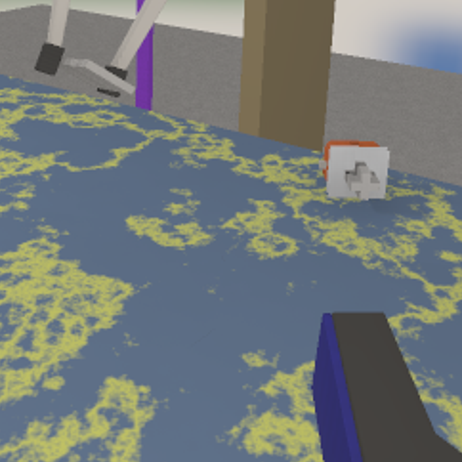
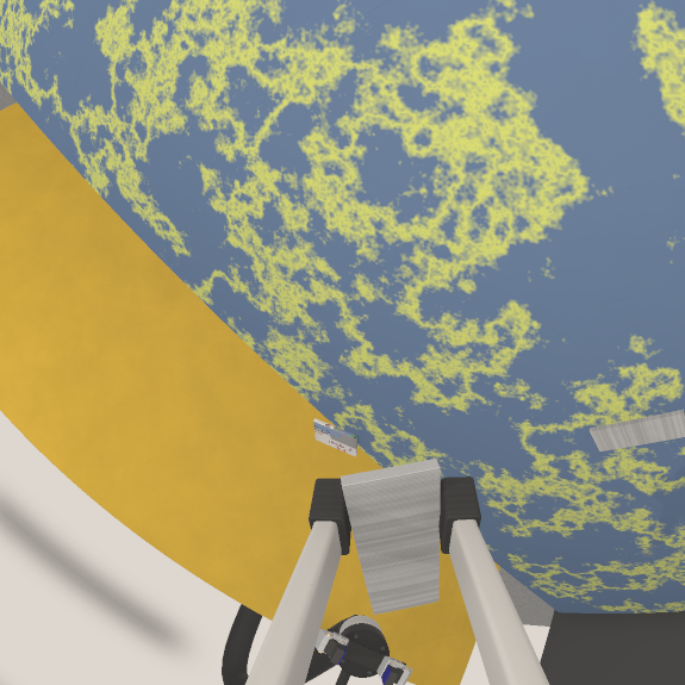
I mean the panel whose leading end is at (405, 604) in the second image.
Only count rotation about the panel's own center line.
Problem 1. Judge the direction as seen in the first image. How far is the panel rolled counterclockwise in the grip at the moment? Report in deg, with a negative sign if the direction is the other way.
-11
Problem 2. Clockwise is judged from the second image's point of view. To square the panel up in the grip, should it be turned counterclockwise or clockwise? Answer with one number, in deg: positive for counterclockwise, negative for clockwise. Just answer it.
-11
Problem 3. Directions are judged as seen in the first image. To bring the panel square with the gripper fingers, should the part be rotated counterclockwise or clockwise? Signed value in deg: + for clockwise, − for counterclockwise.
-11
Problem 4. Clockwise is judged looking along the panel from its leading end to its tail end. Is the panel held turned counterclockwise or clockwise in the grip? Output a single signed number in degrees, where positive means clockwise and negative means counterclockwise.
11
